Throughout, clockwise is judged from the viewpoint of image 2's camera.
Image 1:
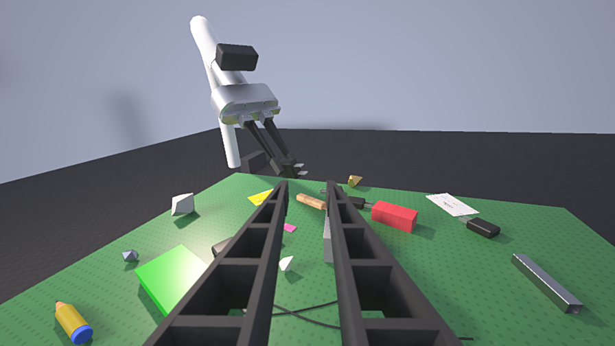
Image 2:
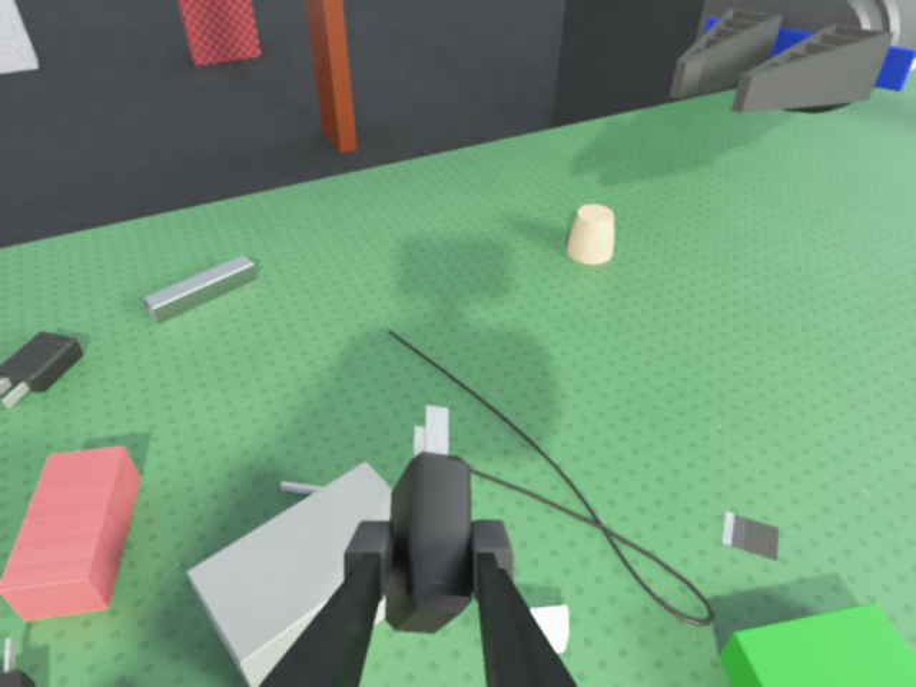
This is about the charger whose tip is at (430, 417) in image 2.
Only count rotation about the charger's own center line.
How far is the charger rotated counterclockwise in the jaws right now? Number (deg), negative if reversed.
-17
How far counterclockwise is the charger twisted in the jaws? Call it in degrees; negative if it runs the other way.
-17
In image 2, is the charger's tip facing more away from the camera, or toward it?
away
